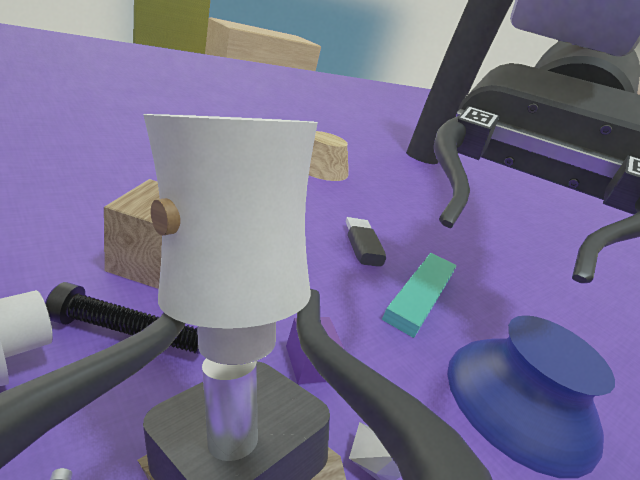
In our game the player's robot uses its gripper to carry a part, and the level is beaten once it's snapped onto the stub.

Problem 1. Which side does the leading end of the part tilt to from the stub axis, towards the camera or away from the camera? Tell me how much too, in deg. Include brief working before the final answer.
If it were straight, the part would be seen about 58° from end-on
It's seen about 59° from end-on
Its rear end leans 59 - 58 = 1° away from the camera, so its leading end points towards the camera
Final answer: 1 degree towards
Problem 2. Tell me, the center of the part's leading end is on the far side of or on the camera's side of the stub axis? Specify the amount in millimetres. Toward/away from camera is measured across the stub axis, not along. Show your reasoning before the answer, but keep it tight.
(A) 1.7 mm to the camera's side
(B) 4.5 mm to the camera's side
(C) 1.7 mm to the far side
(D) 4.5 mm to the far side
Leading end at (237, 343), stub at (229, 363)
Gap along the axis ≈ 7.7 mm
Pushed straight on, it lands at (238, 365)
Its miss has a component of 3.3 px towards the camera
Scale that way ≈ 1.93 px/mm
Offset = 3.3 / 1.93 = 1.7 mm
Final answer: A
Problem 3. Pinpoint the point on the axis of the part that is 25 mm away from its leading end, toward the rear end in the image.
(236, 264)
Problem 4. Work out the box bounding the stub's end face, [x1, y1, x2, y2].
[202, 348, 256, 380]
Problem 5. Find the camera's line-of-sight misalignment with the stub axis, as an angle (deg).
56
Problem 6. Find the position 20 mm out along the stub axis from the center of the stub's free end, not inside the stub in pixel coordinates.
(227, 304)
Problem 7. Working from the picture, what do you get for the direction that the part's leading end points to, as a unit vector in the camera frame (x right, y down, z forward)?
[-0.05, 0.95, 0.30]
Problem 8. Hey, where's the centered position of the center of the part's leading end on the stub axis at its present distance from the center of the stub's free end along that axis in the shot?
(228, 341)
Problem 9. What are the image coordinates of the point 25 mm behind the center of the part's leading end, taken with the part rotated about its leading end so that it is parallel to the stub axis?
(234, 265)
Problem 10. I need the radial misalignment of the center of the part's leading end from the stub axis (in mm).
3.1
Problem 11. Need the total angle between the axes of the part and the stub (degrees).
2
